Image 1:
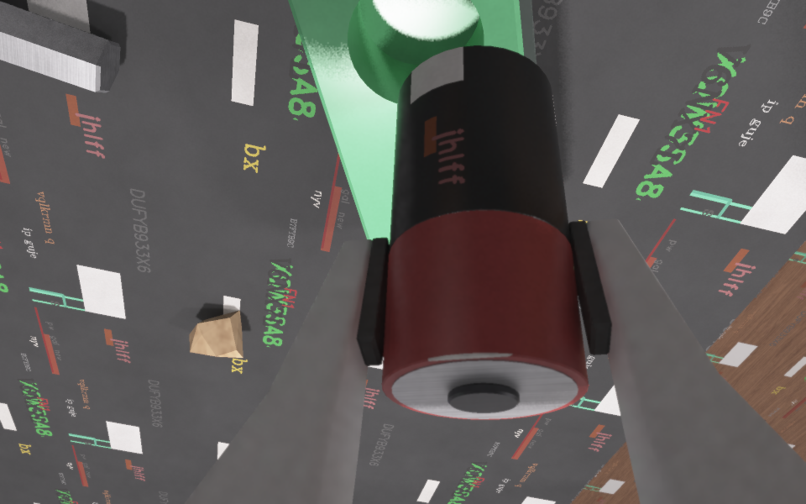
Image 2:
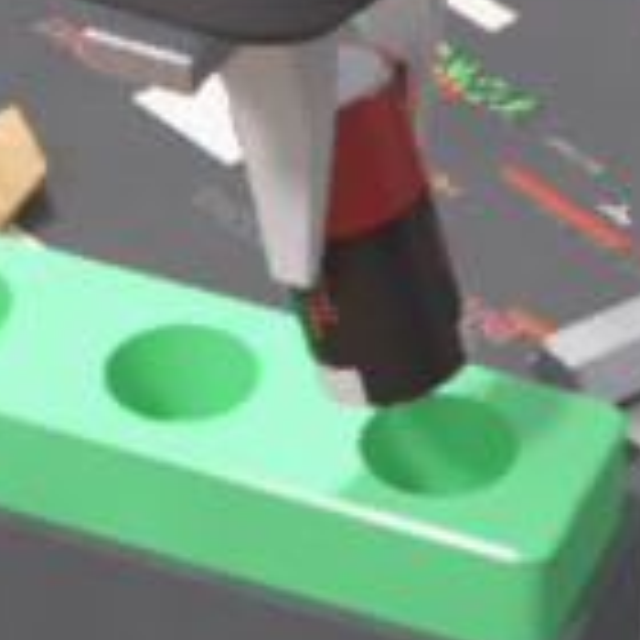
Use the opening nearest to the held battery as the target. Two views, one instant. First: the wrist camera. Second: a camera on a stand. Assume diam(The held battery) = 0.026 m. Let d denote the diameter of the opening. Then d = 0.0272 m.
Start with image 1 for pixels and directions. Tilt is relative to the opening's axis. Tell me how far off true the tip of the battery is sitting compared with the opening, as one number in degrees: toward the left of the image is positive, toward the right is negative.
2°
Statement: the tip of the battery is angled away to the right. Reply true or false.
false
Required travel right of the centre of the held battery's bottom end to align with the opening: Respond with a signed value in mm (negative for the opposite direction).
-11
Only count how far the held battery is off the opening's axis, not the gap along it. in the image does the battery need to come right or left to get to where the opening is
left
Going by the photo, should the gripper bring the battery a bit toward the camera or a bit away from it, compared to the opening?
A bit toward the camera, 1 mm.
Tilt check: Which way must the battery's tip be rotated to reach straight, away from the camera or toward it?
The tip must be rotated 18° away from the camera.
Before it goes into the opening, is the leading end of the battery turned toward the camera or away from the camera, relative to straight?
toward
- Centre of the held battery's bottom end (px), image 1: [473, 105]
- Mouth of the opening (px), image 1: [415, 44]
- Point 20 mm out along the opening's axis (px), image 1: [409, 90]
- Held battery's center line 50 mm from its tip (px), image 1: [483, 393]
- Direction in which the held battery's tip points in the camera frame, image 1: [0.04, -0.86, 0.51]
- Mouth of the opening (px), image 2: [438, 444]
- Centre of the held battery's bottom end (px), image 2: [397, 366]
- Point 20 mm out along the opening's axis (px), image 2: [439, 349]
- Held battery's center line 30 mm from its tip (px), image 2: [345, 200]
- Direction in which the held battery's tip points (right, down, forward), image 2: [0.25, 0.76, 0.60]
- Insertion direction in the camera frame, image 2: [-0.02, 0.68, 0.73]
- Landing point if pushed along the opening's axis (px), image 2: [396, 478]
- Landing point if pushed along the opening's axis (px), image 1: [471, 48]
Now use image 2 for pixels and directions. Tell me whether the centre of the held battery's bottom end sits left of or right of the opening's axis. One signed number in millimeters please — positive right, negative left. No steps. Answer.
-7
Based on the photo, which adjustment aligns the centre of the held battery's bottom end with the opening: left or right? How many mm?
Right, 7 mm
